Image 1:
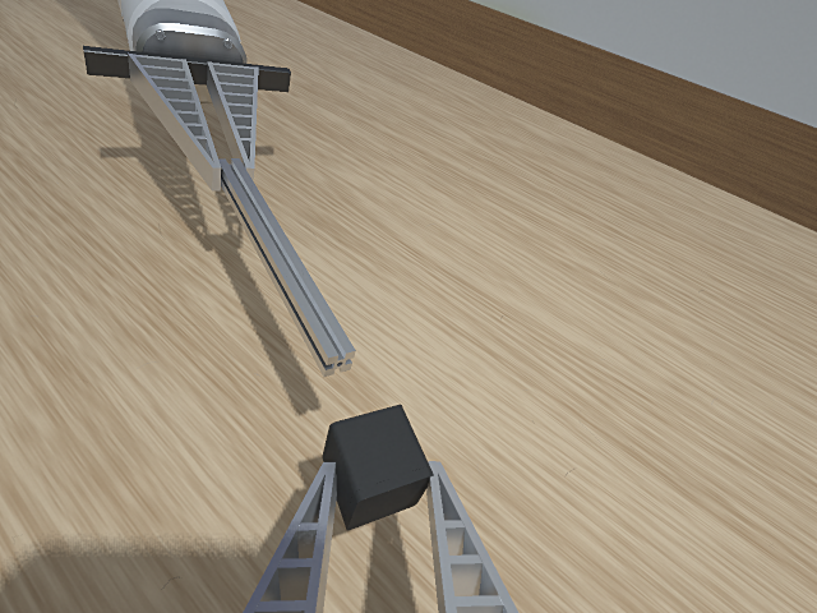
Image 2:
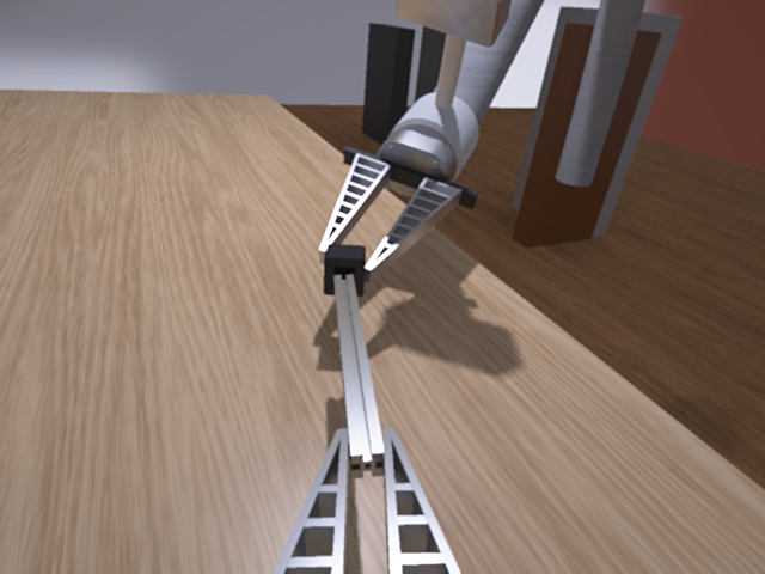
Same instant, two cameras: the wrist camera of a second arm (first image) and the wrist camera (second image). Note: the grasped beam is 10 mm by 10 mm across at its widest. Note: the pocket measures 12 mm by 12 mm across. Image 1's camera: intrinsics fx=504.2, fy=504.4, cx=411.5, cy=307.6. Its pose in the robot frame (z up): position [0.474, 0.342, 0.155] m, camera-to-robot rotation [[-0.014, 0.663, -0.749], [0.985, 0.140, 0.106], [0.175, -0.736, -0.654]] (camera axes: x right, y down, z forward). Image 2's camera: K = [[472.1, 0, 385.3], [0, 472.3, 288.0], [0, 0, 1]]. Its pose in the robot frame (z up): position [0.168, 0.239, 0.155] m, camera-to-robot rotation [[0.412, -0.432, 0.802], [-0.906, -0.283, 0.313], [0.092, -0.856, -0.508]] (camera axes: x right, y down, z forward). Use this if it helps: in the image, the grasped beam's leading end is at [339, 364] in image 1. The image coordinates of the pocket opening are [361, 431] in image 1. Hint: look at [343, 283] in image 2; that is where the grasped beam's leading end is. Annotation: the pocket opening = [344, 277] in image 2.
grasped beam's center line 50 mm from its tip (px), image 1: [285, 268]
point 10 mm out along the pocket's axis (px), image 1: [350, 405]
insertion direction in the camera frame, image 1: [0.40, 0.74, -0.54]
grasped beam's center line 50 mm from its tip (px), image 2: [350, 335]
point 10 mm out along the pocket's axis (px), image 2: [343, 284]
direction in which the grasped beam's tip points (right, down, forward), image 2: [-0.14, -0.46, 0.88]
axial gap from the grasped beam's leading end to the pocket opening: 22.6 mm
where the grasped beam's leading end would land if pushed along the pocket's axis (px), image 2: [345, 267]
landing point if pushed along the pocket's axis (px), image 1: [363, 422]
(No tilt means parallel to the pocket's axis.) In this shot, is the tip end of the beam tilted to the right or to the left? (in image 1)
It's tilted to the right.
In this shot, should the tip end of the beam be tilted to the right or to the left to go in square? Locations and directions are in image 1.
It should be tilted to the left.
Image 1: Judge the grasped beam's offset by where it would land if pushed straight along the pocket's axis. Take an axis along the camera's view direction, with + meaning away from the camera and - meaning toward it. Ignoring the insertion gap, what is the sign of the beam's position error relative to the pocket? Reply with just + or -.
-
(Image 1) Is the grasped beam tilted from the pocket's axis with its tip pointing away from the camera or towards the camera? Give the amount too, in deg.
towards, 1.1°
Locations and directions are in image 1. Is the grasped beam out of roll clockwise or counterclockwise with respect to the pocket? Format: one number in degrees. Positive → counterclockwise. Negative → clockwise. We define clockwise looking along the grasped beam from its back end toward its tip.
3.7
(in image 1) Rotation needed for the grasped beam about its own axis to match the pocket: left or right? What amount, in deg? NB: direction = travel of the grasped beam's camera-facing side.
left, 3.7°
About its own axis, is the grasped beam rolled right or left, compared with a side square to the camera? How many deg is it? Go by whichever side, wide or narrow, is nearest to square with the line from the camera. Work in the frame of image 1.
right, 26.9°
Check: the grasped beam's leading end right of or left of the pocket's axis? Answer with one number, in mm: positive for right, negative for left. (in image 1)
1.6
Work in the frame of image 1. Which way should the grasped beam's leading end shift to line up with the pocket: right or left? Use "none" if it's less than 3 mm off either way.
none
